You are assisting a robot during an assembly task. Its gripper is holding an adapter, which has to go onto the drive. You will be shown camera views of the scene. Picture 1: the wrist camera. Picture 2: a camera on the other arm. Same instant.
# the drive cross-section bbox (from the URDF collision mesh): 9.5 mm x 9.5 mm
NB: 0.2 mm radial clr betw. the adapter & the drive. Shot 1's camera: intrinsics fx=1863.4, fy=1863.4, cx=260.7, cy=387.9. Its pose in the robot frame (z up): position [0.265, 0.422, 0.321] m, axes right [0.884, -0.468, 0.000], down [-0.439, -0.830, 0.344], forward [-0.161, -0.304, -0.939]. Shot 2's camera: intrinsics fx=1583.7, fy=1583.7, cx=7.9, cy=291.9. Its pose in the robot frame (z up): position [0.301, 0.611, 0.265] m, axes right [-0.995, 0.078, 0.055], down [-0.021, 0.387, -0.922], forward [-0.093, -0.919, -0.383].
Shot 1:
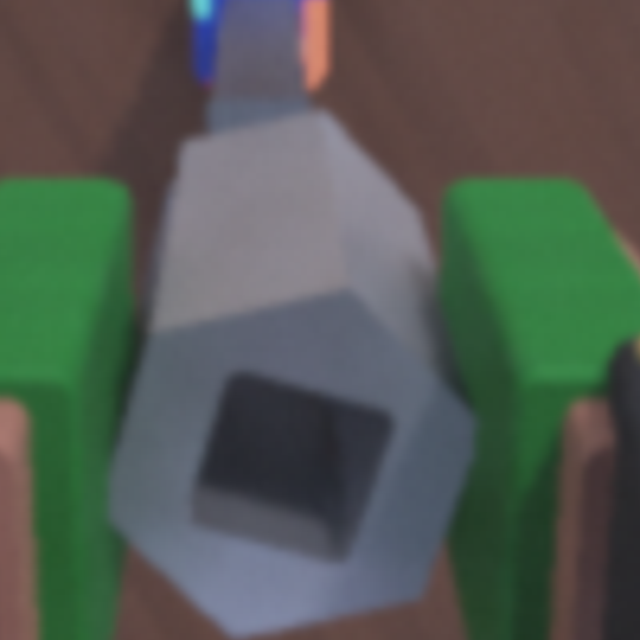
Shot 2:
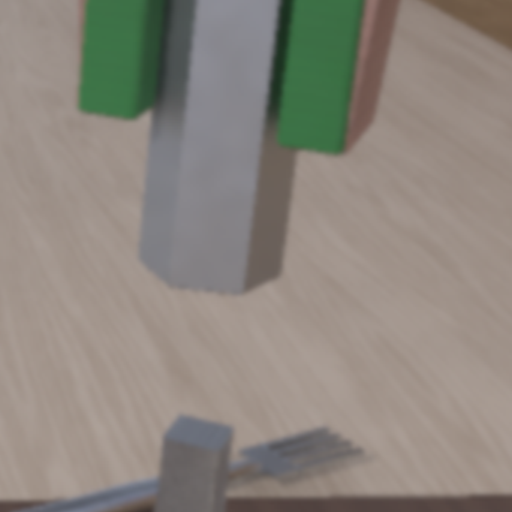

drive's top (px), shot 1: (260, 147)
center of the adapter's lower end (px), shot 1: (280, 240)
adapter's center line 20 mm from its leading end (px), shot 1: (283, 316)
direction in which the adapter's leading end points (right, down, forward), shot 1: [0.00, -0.34, 0.94]
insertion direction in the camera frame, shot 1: [0.00, -0.34, 0.94]
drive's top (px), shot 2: (198, 432)
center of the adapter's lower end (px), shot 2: (208, 269)
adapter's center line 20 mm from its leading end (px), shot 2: (222, 146)
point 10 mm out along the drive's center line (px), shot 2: (205, 376)
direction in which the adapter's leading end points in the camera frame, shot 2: [-0.06, 0.92, 0.38]
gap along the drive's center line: 27.5 mm
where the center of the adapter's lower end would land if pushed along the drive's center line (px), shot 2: (191, 426)
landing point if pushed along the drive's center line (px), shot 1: (278, 162)
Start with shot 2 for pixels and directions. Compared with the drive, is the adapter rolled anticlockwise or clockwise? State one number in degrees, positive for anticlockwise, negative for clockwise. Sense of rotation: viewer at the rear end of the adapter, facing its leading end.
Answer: -16.6
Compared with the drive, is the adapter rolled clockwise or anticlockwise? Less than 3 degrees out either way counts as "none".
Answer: clockwise
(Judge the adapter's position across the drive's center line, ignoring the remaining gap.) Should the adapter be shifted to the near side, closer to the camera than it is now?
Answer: Yes
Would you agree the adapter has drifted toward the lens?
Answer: No
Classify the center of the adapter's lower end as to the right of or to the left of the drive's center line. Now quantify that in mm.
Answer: left, 1.3 mm
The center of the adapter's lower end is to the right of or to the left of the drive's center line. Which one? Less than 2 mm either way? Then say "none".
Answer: none
